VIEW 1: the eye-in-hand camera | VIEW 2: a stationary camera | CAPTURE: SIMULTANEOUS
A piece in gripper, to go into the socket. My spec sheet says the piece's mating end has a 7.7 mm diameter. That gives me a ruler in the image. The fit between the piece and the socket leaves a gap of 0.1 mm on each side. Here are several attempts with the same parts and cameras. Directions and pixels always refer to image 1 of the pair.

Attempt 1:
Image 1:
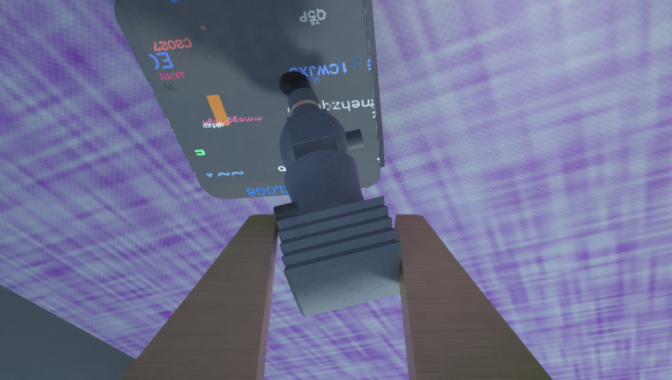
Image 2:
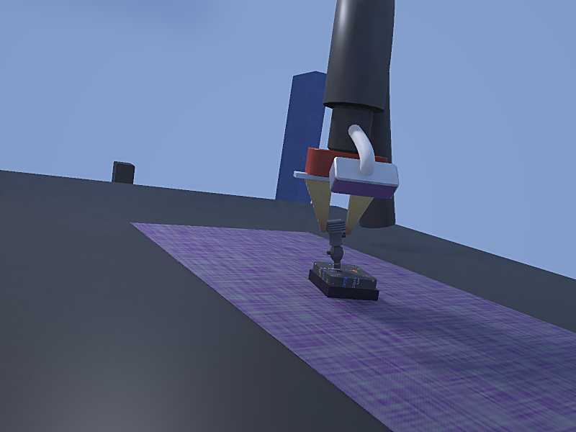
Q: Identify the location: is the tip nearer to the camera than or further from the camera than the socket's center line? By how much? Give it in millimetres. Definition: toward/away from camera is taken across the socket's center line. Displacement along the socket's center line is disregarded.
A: 2.4 mm further
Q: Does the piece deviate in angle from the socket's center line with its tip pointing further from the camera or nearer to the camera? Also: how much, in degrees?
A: 2 degrees further
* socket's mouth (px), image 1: (294, 84)
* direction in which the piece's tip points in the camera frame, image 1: [-0.20, -0.72, 0.66]

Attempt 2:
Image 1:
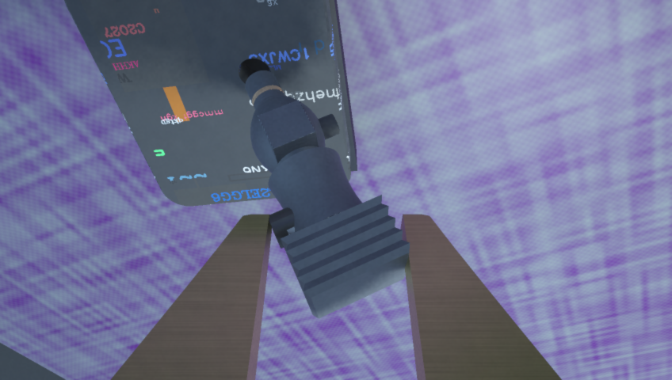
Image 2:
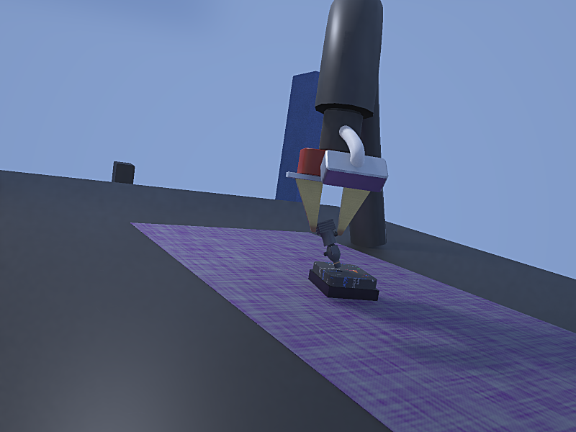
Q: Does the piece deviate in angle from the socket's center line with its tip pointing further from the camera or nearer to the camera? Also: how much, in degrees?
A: 8 degrees nearer
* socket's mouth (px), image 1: (254, 73)
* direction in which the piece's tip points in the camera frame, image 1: [-0.41, -0.79, 0.46]

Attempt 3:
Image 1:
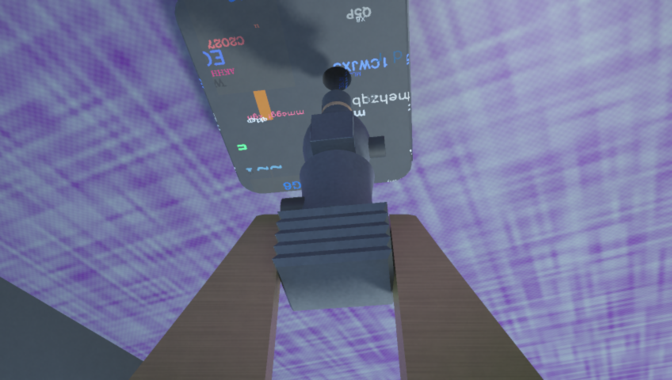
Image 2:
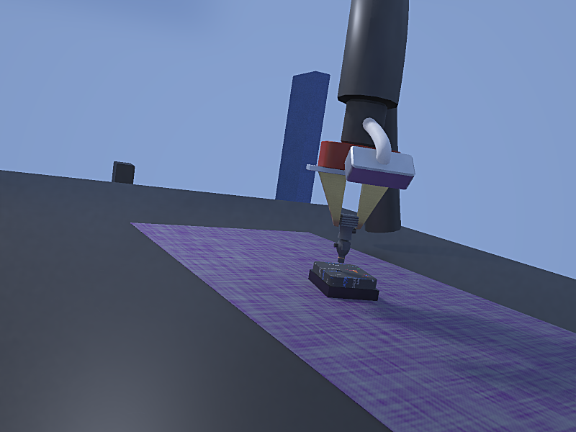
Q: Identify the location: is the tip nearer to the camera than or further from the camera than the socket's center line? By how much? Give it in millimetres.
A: 0.0 mm
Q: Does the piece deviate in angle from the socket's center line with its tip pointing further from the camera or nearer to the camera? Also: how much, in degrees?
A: 0 degrees
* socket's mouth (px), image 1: (336, 79)
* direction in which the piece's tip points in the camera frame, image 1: [0.00, -0.72, 0.70]
